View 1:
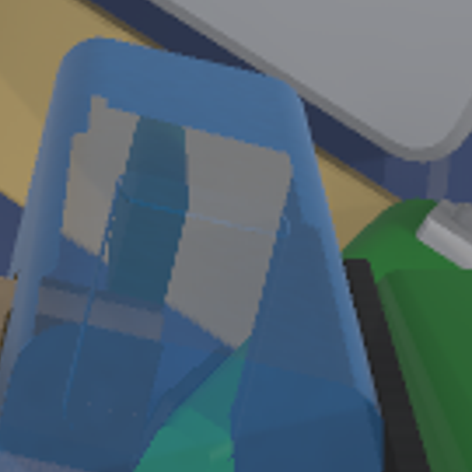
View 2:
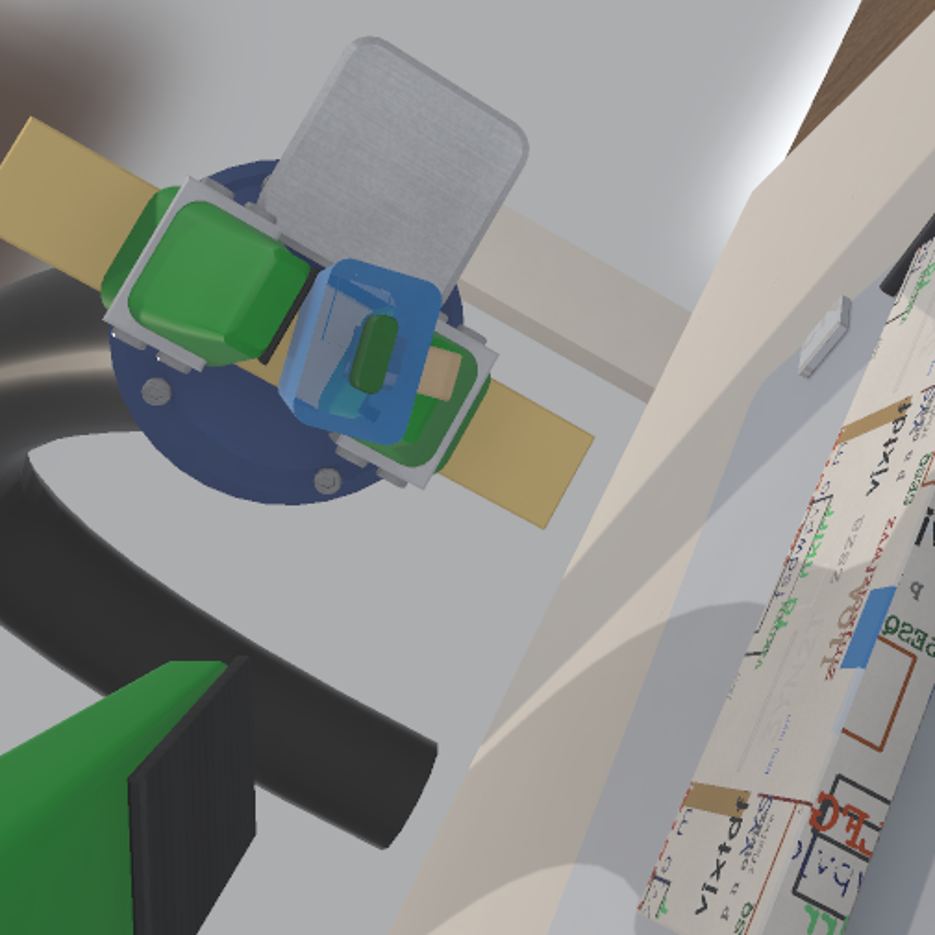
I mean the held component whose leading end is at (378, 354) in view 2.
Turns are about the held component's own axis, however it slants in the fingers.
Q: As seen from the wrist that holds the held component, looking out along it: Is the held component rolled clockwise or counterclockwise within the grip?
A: Clockwise
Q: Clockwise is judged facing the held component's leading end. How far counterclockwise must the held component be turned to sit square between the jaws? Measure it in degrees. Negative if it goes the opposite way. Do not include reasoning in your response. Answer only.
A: -14
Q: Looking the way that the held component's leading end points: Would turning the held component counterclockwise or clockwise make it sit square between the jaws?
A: Counterclockwise
